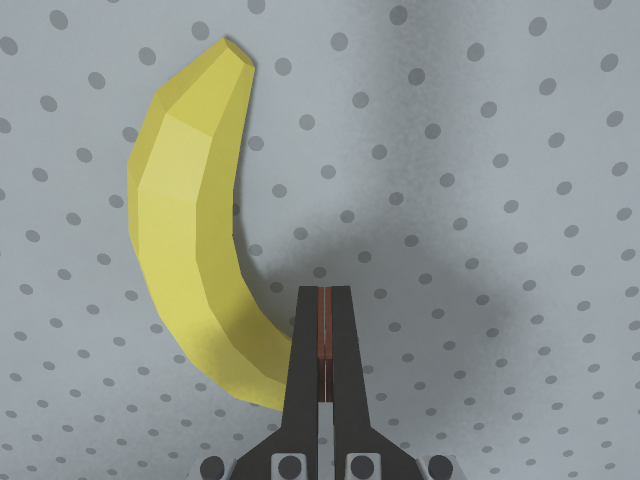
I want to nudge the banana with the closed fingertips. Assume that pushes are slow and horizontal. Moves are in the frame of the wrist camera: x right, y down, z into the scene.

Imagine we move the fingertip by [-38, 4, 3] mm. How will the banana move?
It slides, and turns clockwise by about 30° (seen from above).

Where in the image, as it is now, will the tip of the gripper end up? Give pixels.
[203, 320]

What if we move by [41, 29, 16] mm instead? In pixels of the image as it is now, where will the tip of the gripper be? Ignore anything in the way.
[441, 384]

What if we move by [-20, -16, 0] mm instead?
[260, 256]

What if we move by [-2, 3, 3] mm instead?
[318, 314]

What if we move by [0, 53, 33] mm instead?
[323, 431]

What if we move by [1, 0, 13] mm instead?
[326, 302]
